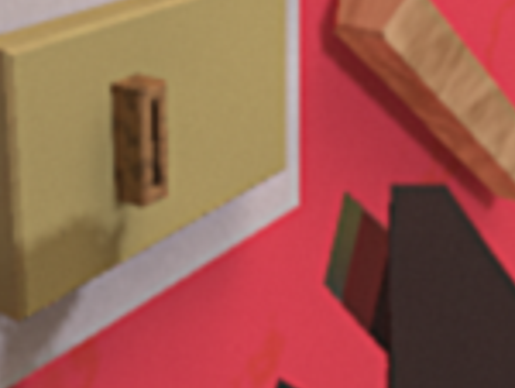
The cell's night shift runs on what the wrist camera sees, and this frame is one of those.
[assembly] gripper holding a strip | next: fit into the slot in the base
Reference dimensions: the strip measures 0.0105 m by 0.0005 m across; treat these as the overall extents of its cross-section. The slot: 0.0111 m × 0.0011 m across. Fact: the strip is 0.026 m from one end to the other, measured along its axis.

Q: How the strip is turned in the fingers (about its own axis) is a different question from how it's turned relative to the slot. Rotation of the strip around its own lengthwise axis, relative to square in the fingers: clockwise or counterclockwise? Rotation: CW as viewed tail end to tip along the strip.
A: Clockwise

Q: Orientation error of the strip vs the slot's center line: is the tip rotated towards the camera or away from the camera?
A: Away

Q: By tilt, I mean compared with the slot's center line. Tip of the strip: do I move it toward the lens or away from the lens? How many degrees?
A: Toward the lens, 25.7°

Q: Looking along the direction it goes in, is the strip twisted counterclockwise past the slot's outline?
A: No.

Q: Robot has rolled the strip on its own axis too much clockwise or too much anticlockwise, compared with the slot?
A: clockwise

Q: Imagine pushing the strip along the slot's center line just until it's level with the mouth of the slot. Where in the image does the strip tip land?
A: (149, 180)

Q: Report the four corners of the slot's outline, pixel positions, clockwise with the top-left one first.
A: (152, 101), (158, 99), (161, 187), (155, 190)

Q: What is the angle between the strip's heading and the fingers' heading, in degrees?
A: 25.6°

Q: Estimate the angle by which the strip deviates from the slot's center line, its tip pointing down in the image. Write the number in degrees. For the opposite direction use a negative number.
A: -17.2

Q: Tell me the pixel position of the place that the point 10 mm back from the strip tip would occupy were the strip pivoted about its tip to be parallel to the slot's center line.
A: (419, 263)

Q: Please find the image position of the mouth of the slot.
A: (156, 144)

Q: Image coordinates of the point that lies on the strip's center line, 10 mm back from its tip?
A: (382, 286)
